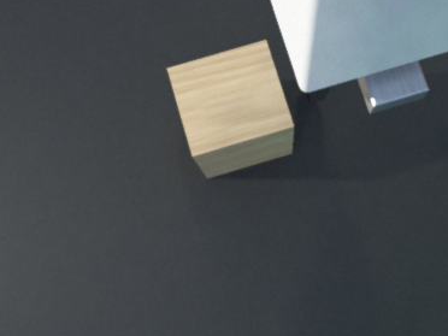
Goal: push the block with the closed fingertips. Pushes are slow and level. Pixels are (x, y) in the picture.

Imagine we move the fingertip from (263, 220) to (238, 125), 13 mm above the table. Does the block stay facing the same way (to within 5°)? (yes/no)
yes
